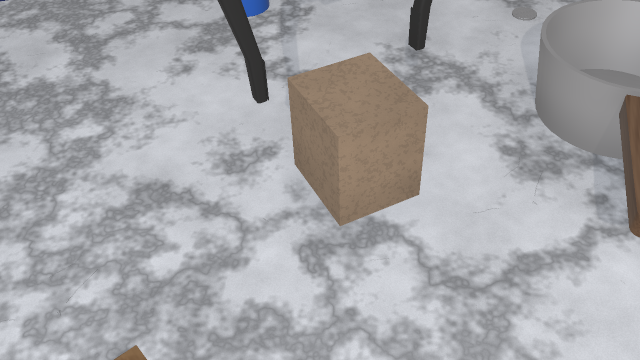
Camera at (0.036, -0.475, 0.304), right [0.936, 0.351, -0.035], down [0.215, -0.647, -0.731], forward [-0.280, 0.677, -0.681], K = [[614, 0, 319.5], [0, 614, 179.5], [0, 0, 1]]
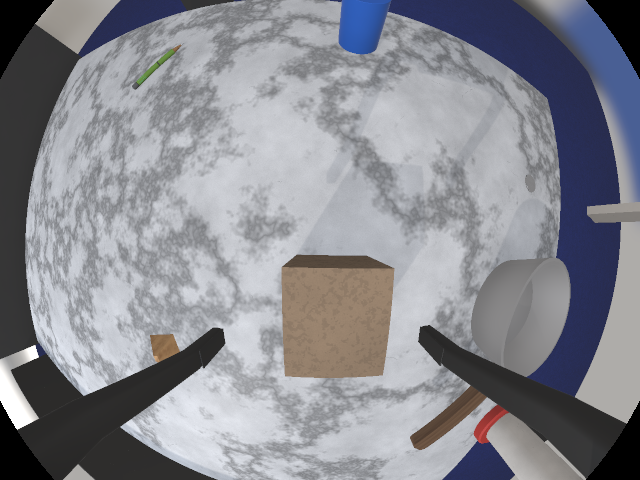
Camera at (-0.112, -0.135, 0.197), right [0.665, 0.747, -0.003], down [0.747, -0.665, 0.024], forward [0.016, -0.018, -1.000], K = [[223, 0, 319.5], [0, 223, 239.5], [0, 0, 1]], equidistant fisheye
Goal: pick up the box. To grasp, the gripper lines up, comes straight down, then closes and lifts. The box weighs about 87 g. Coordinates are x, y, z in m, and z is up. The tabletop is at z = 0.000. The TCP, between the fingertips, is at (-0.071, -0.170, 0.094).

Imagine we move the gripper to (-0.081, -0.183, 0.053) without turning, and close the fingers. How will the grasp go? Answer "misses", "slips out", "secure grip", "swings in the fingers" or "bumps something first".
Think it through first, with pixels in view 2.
Open fingertips: (227, 312) and (374, 313)
Their height above the table: 0.053 m
Way in: a finger hits the box at (383, 319).
Answer: bumps something first
